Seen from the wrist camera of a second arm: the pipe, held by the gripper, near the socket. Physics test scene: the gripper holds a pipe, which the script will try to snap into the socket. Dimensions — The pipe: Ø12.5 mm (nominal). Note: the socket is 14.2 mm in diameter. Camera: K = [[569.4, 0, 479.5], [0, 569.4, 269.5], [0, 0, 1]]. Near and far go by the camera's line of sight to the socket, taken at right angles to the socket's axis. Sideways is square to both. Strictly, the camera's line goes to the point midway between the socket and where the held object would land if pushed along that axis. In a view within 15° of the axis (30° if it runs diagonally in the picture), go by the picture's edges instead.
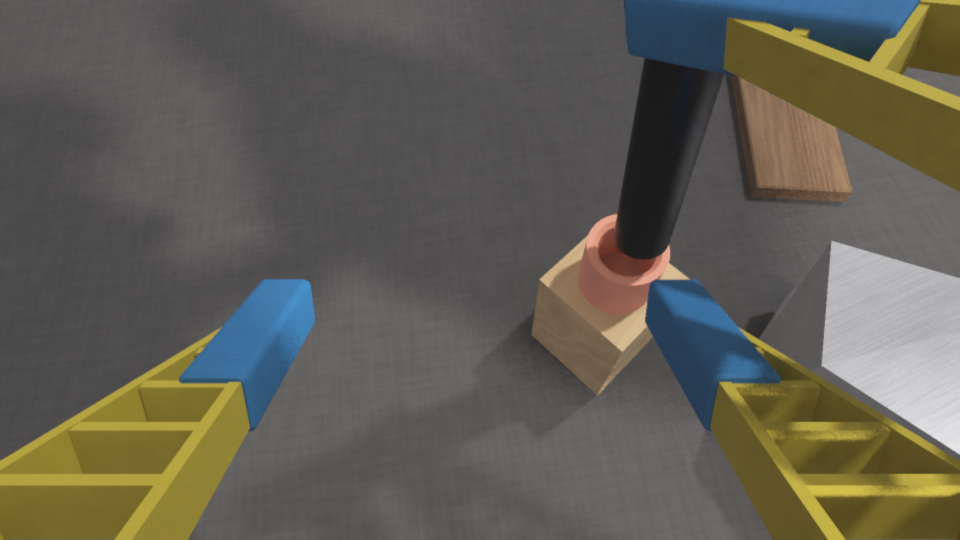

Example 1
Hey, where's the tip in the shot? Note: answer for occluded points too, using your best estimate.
(641,236)

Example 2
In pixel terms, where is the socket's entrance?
(627,248)

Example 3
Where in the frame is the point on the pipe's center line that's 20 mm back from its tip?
(655,179)

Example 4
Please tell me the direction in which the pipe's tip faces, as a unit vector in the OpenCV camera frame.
[0.10, 0.52, 0.85]

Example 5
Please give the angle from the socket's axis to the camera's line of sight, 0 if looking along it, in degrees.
32

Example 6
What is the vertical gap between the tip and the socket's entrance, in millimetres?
7.3

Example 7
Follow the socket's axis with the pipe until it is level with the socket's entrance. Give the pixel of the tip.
(634,252)

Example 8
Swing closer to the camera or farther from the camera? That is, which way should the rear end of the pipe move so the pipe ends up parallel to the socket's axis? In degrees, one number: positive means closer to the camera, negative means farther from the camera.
+2

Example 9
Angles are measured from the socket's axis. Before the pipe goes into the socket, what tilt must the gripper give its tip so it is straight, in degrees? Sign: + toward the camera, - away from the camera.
-2°

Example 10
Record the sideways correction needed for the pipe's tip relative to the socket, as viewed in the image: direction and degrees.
Left, 5°

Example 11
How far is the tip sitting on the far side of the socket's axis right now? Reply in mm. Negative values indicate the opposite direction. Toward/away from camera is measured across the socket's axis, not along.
-0.4
